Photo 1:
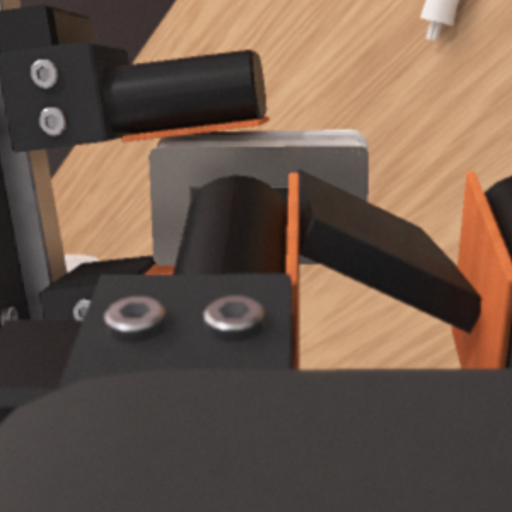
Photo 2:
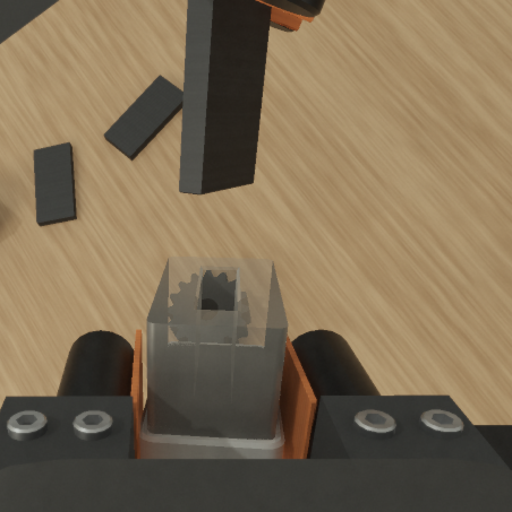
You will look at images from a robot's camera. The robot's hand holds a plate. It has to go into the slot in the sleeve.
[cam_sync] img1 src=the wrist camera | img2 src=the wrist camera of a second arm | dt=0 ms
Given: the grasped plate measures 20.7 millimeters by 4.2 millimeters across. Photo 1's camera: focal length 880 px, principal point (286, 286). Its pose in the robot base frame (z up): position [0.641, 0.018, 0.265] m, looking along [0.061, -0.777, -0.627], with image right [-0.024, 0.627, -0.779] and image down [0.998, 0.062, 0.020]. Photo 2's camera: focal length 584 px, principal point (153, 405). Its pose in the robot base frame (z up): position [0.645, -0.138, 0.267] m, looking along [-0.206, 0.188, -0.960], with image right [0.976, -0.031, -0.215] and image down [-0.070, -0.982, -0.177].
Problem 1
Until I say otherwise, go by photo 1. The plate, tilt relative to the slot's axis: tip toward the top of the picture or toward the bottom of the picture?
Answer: Up

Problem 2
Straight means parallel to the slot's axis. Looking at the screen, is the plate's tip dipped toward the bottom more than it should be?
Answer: No

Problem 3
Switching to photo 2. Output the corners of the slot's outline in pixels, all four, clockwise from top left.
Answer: (202, 266), (236, 267), (238, 309), (196, 308)

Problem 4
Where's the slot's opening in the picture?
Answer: (218, 286)

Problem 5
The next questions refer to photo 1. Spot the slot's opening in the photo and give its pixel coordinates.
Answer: (259, 206)

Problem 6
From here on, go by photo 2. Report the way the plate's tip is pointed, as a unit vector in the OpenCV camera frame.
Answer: [-0.03, 0.89, 0.46]

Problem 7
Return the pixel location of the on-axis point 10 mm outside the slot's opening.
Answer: (222, 224)

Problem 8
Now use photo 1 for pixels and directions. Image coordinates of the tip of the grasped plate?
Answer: (354, 210)

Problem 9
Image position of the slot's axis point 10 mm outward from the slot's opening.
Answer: (257, 215)

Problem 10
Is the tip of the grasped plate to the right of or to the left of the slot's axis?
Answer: Right

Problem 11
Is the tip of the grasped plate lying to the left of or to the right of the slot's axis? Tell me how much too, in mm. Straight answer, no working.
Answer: 15.0 mm right

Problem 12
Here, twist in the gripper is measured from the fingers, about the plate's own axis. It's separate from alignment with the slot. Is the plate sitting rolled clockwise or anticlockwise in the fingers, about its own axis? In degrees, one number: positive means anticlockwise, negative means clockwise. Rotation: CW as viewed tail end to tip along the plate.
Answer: -26

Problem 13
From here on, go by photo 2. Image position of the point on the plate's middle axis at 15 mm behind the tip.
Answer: (225, 92)

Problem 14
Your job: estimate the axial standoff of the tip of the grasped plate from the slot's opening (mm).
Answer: 13.2

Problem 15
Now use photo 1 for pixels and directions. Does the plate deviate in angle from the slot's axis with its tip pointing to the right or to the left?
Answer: Left

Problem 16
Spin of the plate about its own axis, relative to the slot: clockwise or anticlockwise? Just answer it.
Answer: Clockwise

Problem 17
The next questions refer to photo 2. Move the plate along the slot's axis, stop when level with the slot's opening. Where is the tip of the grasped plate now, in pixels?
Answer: (214, 261)

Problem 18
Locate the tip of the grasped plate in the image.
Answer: (218, 187)

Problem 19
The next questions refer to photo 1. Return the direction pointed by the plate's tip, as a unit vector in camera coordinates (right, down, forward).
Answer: [-0.02, -0.25, 0.97]

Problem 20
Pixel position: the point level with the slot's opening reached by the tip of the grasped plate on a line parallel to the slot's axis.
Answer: (349, 199)

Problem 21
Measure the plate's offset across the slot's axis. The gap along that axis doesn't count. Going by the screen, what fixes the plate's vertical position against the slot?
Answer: Bring it lower

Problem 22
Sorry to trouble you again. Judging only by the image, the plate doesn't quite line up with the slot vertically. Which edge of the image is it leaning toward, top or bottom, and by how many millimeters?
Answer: Top, 1.1 mm

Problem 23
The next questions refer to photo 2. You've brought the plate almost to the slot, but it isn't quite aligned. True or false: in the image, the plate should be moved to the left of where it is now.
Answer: False

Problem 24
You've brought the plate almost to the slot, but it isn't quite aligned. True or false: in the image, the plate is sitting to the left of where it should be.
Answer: True
